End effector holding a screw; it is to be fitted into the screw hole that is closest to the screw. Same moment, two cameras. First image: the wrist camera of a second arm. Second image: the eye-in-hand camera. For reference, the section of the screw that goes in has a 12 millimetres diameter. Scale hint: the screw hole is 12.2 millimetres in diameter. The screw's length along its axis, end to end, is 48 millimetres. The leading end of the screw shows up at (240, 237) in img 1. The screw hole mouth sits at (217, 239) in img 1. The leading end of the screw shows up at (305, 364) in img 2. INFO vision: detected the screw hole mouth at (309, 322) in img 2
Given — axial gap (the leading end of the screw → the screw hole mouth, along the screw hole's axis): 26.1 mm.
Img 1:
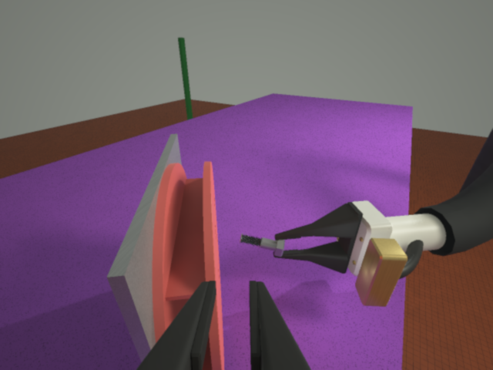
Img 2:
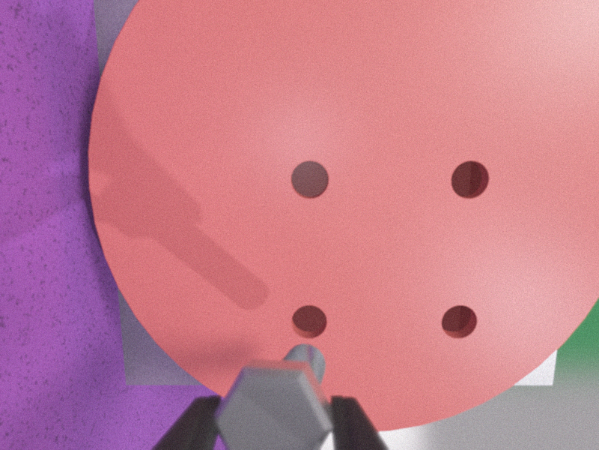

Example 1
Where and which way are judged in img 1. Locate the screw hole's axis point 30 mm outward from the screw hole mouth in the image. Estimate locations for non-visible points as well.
(244, 237)
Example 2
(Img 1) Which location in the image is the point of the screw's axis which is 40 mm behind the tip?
(275, 245)
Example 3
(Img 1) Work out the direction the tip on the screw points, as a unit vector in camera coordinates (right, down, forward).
[-0.98, -0.20, 0.07]
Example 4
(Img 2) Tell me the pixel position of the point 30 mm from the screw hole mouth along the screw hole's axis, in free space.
(311, 367)
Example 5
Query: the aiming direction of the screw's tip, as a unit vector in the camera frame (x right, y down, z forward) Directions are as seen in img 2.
[0.14, 0.10, 0.98]
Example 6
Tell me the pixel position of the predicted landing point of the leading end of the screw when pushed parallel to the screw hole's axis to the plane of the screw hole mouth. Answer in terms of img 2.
(304, 325)
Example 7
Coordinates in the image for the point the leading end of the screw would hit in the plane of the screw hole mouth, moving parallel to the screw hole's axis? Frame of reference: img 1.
(217, 240)
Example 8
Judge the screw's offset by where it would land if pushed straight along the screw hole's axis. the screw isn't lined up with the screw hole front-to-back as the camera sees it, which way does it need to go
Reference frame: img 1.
forward, toward the camera
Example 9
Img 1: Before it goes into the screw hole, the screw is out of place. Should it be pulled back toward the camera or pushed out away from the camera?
Pulled back
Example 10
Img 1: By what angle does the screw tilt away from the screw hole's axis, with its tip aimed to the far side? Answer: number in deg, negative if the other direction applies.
7
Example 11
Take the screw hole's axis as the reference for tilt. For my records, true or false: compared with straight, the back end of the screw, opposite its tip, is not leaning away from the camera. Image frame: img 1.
True
